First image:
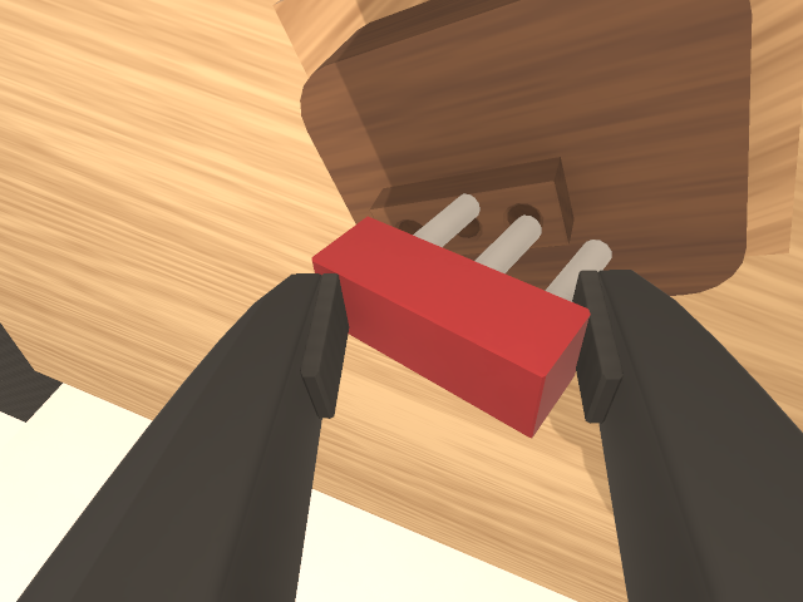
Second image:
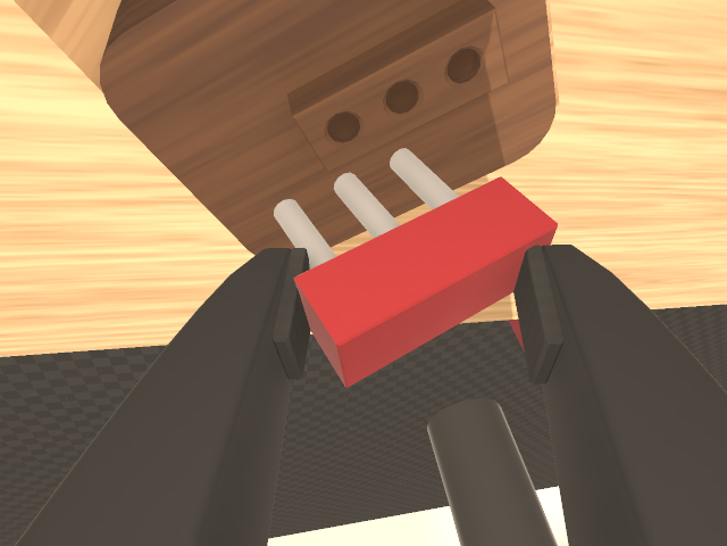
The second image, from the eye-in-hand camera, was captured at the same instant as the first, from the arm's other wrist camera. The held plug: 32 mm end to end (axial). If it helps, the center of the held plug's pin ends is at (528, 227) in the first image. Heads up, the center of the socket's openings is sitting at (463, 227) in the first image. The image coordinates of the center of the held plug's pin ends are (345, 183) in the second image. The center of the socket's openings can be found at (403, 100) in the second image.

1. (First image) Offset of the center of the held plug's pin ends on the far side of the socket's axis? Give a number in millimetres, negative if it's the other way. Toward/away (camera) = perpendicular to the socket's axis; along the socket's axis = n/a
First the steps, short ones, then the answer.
The first image: leading end at (528, 227), socket at (463, 227)
The second image: leading end at (345, 183), socket at (403, 100)
Let g be the gap along the axis, d the offset away from the first image's camera, and s the offset to the right in the first image
s ≈ 11.1 mm
In the first image it looks -4.1 mm out along the axis: 0.65 g + 0.76 d - 0.06 s = -4.1
In the second image it looks 7.4 mm out along the axis: 0.55 g - 0.68 d - 0.49 s = 7.4
Solving: g = 8.6 mm, d = -11.9 mm
=> -11.9

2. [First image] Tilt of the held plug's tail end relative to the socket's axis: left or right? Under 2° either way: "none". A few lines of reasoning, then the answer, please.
Leading end at (528, 227)
30 mm back along its center line: (423, 334)
If it were straight, that would be at (488, 363)
The difference has a component of 71.1 px left
At about 7.41 px/mm, that's 71.1 / 7.41 = 9.6 mm
Its tail end leans asin(9.6 / 30) = 19° that way, so its leading end points right
=> left

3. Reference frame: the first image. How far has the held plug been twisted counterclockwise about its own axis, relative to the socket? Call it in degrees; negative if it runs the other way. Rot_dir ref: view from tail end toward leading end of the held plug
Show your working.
Across its leading end, its midline runs from (458, 202) to (610, 257)
Matched to the socket, that would run from (461, 224) to (612, 232)
So it's rolled about 19° clockwise
=> -19

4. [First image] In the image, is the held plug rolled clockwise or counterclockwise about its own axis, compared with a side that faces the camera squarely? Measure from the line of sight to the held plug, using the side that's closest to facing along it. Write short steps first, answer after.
Across its leading end, its midline runs from (458, 202) to (610, 257)
Square to the camera, that would run from (468, 170) to (590, 286)
So it's rolled about 29° counterclockwise
=> counterclockwise

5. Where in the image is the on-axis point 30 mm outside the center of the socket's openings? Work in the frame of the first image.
(417, 338)

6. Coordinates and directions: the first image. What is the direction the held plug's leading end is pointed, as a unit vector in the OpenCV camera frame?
[0.62, -0.57, 0.54]

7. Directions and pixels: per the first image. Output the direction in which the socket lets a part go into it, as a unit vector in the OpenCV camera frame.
[0.33, -0.70, 0.63]

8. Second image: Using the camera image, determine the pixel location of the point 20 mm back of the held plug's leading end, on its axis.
(405, 253)

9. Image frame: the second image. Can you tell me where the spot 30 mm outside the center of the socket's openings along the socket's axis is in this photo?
(458, 207)

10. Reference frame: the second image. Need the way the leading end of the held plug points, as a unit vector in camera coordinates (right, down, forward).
[-0.51, -0.67, 0.54]

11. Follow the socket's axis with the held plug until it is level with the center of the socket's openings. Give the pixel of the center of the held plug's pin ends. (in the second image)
(337, 156)

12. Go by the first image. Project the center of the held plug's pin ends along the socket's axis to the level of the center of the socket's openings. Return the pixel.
(537, 198)
